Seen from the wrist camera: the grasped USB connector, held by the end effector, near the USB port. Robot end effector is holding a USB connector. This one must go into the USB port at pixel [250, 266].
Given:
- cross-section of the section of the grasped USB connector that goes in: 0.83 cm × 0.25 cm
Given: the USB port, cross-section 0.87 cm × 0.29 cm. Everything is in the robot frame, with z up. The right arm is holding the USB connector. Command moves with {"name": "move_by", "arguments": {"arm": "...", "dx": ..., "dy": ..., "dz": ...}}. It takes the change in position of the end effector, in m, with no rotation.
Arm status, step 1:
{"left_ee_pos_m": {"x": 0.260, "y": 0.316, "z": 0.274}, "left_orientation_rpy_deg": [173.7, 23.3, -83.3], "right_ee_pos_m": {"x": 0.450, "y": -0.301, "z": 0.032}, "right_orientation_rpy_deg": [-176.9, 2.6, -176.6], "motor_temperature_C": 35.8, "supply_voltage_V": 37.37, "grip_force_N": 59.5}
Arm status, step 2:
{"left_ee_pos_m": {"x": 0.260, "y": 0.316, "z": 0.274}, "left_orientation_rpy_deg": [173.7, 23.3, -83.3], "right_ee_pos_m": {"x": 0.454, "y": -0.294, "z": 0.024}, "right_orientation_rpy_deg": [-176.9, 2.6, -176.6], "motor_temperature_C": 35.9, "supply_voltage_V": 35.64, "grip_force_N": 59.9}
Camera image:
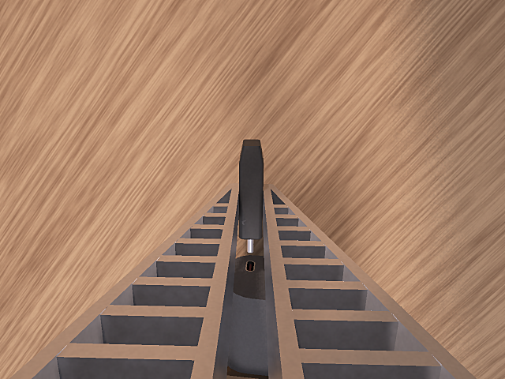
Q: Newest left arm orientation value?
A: [173.7, 23.3, -83.3]

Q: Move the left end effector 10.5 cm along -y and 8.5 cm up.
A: {"name": "move_by", "arguments": {"arm": "left", "dx": 0.000, "dy": -0.105, "dz": 0.085}}
